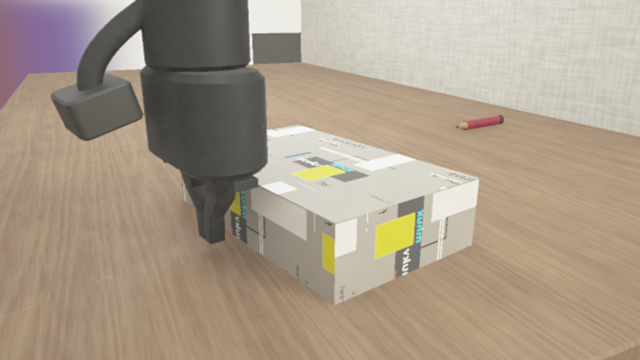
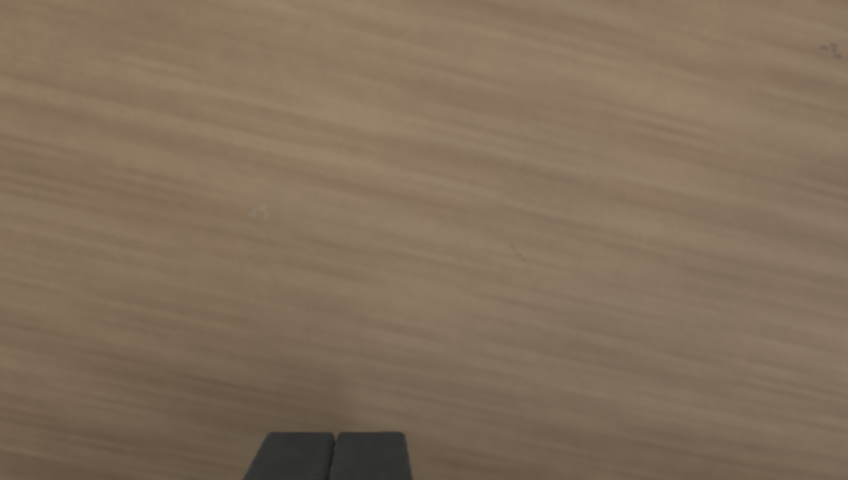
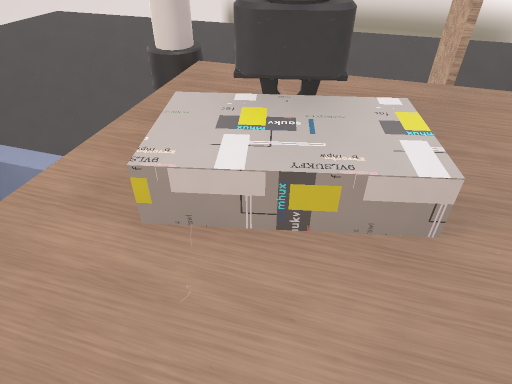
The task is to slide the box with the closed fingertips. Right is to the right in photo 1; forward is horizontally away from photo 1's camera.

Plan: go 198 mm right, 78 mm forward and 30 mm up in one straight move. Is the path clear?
No.
